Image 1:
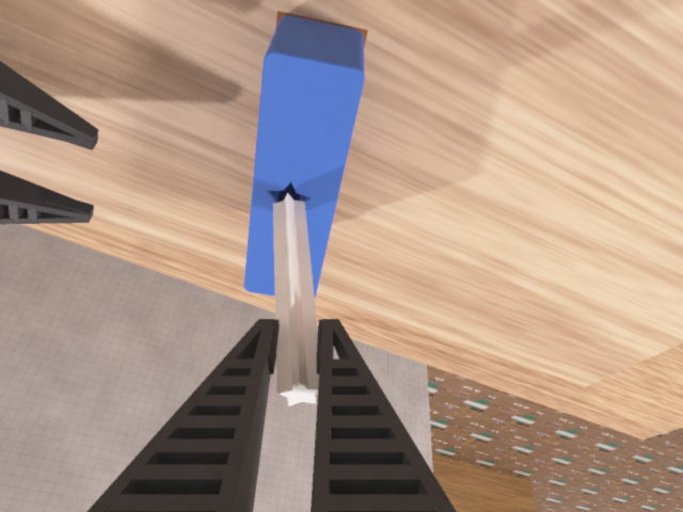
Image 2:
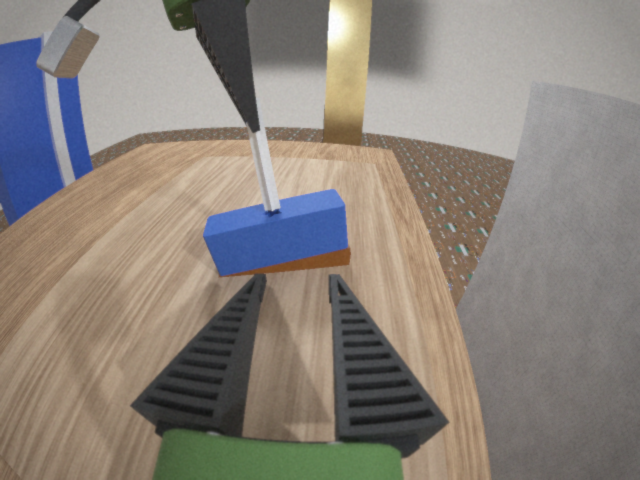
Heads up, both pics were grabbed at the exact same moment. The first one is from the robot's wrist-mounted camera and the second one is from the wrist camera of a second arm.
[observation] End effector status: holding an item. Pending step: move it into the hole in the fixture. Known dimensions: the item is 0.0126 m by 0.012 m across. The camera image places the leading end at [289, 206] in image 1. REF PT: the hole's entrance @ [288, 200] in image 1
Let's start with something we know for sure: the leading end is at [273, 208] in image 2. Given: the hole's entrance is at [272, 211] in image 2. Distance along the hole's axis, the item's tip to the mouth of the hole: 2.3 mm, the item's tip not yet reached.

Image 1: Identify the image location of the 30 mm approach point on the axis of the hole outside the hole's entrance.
[279, 248]

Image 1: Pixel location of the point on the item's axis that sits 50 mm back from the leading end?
[294, 298]

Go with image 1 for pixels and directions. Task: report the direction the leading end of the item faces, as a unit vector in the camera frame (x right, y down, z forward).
[-0.11, -0.68, 0.73]

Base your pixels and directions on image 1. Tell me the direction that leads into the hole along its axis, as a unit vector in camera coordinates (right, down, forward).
[0.03, -0.66, 0.75]

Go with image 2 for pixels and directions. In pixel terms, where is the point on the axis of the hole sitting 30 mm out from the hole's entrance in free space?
[264, 177]

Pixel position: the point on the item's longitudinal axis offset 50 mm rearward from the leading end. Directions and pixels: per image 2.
[260, 146]

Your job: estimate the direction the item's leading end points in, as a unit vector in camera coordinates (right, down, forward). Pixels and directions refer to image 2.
[0.14, 0.88, 0.46]

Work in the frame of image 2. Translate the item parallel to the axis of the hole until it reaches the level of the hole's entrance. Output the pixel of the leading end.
[273, 211]

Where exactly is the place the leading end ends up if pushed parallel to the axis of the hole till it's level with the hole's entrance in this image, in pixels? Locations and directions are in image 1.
[289, 203]

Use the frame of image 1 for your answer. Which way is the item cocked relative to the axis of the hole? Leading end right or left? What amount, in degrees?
left, 8°

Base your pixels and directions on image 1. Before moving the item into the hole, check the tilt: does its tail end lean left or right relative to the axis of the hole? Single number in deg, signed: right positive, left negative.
8

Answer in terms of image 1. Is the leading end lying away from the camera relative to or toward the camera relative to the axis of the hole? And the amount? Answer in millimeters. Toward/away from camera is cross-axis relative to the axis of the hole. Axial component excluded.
away, 1 mm

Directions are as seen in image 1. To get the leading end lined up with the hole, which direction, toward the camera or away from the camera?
toward

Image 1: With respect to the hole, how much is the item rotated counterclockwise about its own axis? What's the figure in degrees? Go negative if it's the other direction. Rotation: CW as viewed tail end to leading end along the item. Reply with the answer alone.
11

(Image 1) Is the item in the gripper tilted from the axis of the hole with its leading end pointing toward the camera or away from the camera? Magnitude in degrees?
0°

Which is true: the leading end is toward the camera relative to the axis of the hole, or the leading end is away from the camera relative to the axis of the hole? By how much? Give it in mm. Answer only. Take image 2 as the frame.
away, 1 mm

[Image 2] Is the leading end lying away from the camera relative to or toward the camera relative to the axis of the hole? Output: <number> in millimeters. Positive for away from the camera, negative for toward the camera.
1
